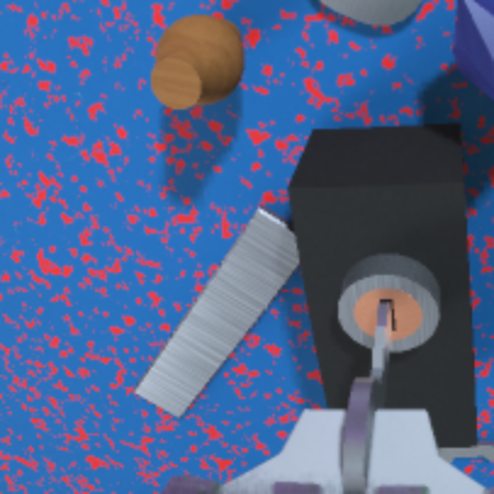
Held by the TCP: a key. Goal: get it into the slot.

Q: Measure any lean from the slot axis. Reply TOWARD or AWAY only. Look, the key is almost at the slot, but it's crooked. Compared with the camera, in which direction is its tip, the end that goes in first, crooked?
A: TOWARD
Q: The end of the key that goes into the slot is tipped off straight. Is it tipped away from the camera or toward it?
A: toward
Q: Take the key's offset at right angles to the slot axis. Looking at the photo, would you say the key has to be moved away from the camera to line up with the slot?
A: Yes
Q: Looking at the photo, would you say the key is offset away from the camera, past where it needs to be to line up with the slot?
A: No
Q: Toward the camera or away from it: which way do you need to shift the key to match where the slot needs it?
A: Away
